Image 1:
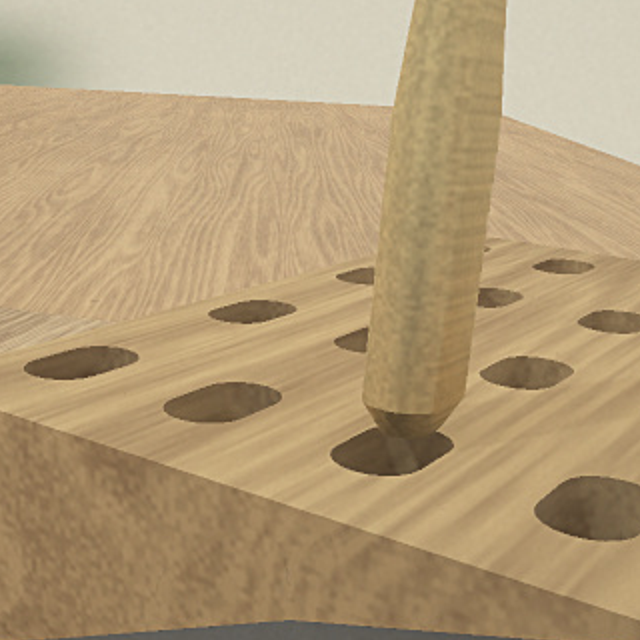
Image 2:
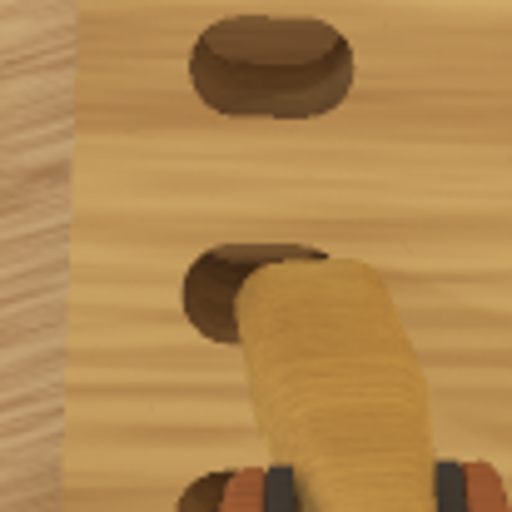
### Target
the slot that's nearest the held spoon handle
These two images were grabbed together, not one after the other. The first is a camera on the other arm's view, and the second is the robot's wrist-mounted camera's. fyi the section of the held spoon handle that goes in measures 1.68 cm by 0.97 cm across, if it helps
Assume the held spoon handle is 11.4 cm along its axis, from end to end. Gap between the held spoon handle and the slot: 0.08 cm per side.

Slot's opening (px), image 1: (393, 448)
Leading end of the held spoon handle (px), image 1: (410, 427)
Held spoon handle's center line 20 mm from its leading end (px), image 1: (429, 266)
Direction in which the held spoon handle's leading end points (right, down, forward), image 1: [-0.08, 0.95, 0.29]
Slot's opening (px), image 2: (264, 294)
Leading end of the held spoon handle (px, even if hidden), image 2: (309, 294)
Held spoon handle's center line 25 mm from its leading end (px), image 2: (330, 366)
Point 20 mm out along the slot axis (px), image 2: (264, 350)
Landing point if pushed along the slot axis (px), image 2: (309, 291)
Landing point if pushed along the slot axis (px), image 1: (409, 436)

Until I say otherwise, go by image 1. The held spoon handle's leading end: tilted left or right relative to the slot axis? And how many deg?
1 deg left

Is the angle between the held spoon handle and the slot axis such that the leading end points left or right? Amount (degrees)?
1 deg left

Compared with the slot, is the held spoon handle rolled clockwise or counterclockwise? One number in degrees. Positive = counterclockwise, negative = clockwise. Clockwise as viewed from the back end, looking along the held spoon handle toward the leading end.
3

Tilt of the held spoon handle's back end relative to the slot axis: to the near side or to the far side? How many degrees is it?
3 deg to the far side

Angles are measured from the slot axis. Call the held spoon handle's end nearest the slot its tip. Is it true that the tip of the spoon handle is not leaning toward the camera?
No

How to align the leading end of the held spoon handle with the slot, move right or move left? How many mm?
1.8 mm left

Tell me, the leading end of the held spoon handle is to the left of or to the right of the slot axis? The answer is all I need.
Right

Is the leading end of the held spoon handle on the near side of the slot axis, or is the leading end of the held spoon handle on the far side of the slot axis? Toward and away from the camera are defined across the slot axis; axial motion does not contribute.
Far side

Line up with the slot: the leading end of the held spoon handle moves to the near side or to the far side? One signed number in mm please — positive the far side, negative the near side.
-4.7

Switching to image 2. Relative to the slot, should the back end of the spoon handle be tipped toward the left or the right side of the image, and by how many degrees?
Toward the left side, 3 degrees

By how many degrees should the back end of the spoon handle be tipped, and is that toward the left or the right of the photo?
3°, toward the left.
